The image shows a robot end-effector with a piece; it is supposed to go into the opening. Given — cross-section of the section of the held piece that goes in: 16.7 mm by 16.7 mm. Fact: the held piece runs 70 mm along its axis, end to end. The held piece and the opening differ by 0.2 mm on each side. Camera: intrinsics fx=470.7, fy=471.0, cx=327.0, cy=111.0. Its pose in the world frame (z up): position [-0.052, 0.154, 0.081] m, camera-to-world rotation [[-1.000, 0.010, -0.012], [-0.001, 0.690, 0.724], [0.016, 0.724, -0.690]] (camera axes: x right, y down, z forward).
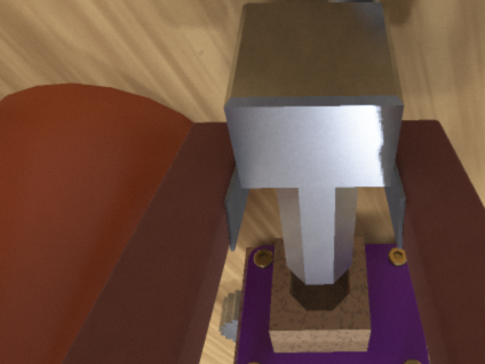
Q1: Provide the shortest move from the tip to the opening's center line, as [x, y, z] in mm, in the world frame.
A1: [0.0, 0.0, 0.1]
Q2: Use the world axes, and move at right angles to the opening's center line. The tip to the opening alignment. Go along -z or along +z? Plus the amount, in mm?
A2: +z, 0.1 mm
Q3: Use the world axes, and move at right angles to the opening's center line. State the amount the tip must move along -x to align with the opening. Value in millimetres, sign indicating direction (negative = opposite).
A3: 0.0
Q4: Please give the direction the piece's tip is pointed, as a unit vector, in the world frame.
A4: [0.00, 1.00, 0.00]
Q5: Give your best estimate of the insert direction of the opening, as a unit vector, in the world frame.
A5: [0.00, 1.00, 0.00]
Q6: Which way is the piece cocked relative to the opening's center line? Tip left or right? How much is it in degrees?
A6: 0 deg
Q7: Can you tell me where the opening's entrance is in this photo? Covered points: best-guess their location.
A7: [319, 280]
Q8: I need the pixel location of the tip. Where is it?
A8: [319, 254]
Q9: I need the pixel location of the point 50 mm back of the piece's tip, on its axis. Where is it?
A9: [316, 128]
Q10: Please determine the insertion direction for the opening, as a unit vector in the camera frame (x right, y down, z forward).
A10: [0.00, 0.69, 0.72]
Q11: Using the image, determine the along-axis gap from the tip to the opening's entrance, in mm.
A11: 15.8 mm
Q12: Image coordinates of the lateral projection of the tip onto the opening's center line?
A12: [319, 254]
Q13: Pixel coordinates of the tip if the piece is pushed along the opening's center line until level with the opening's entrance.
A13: [319, 280]
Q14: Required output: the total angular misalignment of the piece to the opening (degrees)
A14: 0 deg
